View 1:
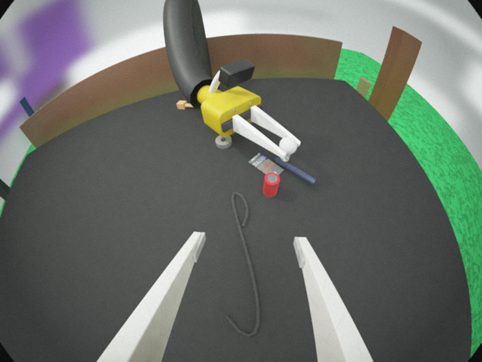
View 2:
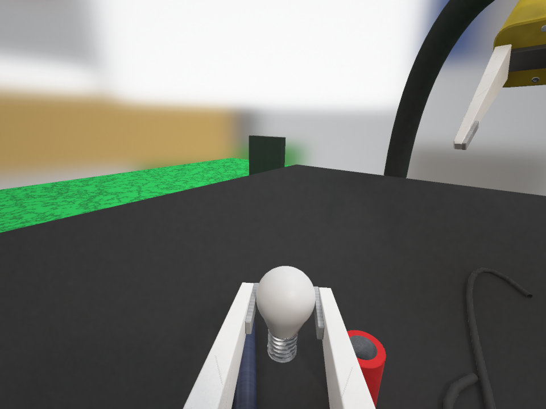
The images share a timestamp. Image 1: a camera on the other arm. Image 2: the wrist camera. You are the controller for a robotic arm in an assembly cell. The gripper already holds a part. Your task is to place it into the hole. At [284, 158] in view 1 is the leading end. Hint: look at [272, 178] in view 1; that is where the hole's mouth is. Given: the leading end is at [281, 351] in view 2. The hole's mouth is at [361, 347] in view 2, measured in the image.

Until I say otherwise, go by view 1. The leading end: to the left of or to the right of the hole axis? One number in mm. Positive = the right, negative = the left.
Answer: +12.8

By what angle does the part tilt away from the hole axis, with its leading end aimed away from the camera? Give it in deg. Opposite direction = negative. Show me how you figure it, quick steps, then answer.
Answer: Leading end at [284, 158]
30 mm back along its center line: [288, 145]
If it were straight, that would be at [287, 144]
The difference has a component of 0.7 px nearer to the camera
At about 0.47 px/mm, that's 0.7 / 0.47 = 1.5 mm
Its back end leans asin(1.5 / 30) = 3° that way, so its leading end points further from the camera
So: +3

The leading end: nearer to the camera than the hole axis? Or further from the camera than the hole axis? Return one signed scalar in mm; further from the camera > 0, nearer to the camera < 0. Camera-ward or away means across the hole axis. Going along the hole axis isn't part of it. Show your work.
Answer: View 1: leading end at [284, 158], hole at [272, 178]
View 2: leading end at [281, 351], hole at [361, 347]
Let g be the gap along the axis, d the offset away from view 1's camera, and s the offset to the right in view 1
s ≈ 12.8 mm
In view 1 it looks 35.1 mm out along the axis: 0.58 g + 0.81 d - 0.03 s = 35.1
In view 2 it looks -13.6 mm out along the axis: 0.72 g - 0.56 d + 0.41 s = -13.6
Solving: g = 5.1 mm, d = 40.2 mm
So: +40.2
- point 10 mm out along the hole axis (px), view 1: [272, 174]
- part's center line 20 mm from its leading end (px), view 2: [284, 315]
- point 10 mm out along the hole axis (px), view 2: [364, 331]
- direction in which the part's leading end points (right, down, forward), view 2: [-0.05, 0.96, 0.26]
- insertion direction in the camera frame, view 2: [-0.02, 0.95, 0.31]
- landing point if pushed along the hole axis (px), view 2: [281, 359]
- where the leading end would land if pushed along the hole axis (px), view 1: [284, 160]

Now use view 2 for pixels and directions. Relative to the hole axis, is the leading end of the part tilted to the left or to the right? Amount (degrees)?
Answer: 1° left

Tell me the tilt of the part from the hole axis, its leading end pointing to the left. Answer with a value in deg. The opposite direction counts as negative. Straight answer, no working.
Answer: +1
